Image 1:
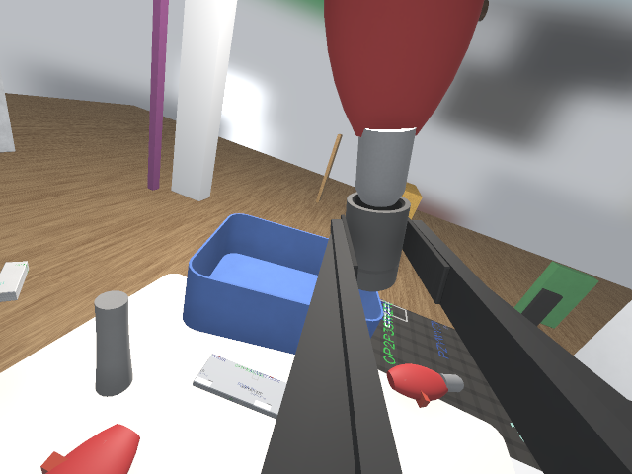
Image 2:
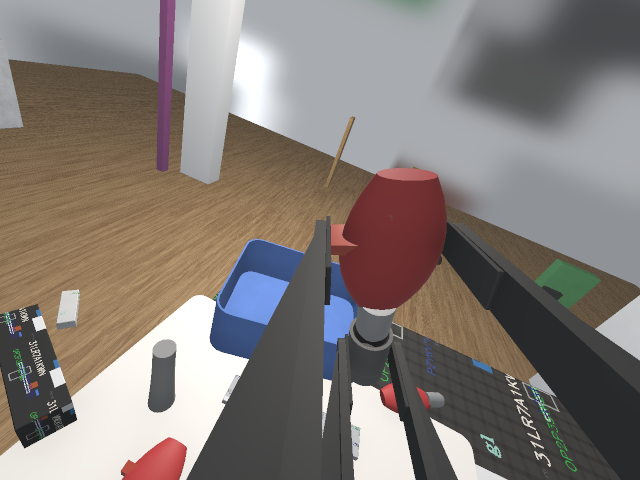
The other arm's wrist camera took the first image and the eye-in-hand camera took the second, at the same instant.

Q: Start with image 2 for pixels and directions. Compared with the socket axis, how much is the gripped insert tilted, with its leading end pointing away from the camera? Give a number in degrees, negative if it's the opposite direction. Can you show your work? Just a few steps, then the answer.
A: If it were straight, the gripped insert would be seen about 40° from end-on
It's seen about 33° from end-on
Its tail end leans 40 - 33 = 7° toward the camera, so its leading end points away from the camera
Final answer: 7
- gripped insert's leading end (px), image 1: [378, 198]
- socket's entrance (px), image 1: [378, 200]
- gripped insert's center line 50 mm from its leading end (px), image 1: [397, 43]
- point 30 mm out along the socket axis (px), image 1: [388, 118]
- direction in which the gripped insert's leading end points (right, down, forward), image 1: [0.02, 0.83, 0.56]
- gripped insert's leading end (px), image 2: [371, 330]
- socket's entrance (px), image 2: [371, 331]
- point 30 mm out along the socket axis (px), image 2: [379, 293]
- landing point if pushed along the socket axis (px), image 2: [371, 331]
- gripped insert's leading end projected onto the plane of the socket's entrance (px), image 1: [378, 200]

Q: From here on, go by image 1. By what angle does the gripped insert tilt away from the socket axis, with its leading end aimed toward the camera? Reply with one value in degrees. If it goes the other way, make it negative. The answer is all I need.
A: -6
